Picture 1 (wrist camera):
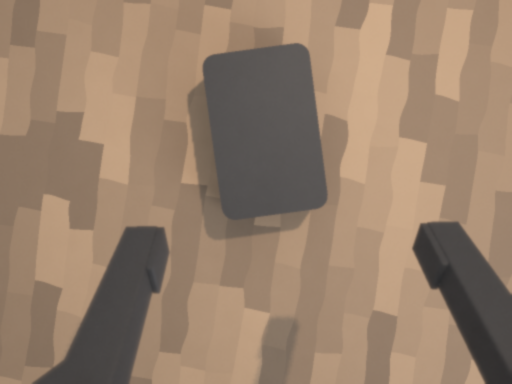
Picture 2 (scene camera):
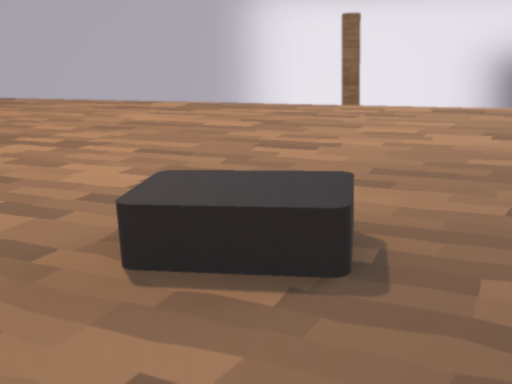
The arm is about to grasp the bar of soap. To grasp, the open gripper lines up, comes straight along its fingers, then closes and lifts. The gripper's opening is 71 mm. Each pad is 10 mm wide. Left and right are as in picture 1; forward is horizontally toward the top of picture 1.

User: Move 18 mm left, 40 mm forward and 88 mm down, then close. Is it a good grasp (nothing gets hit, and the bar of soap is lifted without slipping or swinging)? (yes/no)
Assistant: no

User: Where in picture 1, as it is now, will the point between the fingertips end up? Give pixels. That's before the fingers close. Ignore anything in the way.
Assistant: (240, 133)

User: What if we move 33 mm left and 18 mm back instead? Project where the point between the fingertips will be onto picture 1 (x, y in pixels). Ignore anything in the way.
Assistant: (175, 298)

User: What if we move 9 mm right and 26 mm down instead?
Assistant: (309, 225)

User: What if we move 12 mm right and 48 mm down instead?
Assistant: (309, 219)

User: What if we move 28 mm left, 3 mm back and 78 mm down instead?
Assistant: (219, 217)

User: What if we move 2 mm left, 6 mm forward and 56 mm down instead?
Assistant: (273, 203)

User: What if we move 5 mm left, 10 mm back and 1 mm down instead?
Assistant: (274, 270)

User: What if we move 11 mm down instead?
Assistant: (288, 231)

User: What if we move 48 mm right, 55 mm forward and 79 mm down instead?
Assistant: (373, 100)
